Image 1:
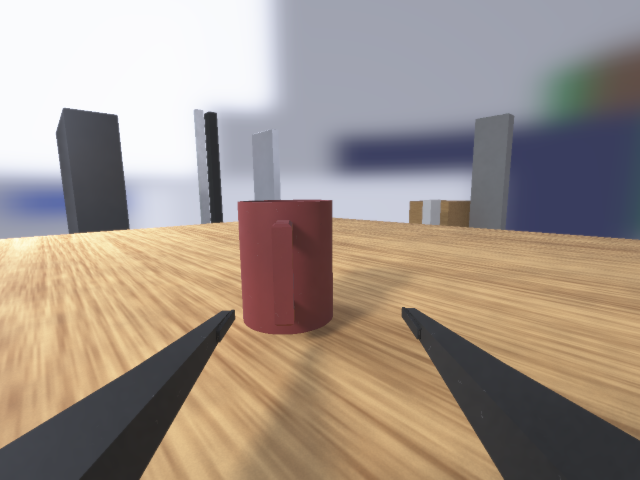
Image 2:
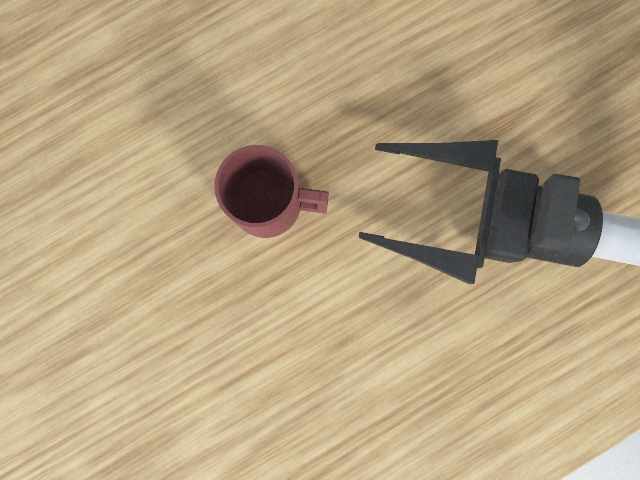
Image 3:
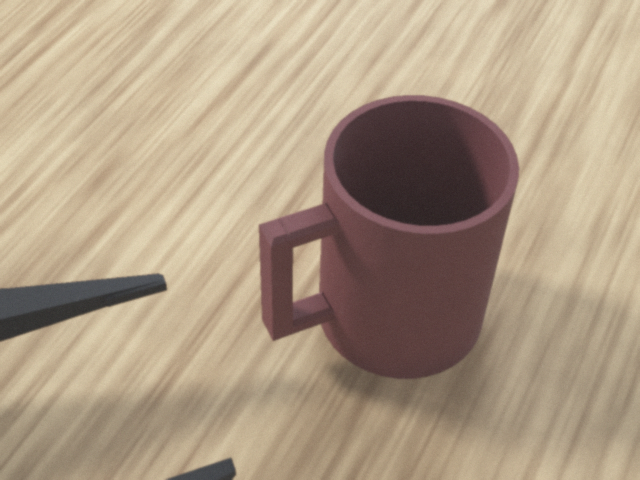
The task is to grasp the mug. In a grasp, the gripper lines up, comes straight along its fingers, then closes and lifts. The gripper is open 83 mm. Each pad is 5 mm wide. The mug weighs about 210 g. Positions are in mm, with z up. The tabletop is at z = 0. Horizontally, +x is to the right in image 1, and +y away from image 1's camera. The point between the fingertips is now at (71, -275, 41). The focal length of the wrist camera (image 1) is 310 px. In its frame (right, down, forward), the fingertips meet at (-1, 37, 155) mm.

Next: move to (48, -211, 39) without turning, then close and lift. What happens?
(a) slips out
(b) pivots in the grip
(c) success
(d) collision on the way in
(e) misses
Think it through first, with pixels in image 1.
Open fingertips: (226, 281) and (344, 280)
Their height above the table: 39 mm
Way in: clear.
The fingers overlap it by 29 mm from their tips.
Width at the pads: 11 mm
Once gripped, the pads press on it head-on.
Weight: about 210 g
Center of mass: (287, 268)
The pads can hold that.
Answer: c
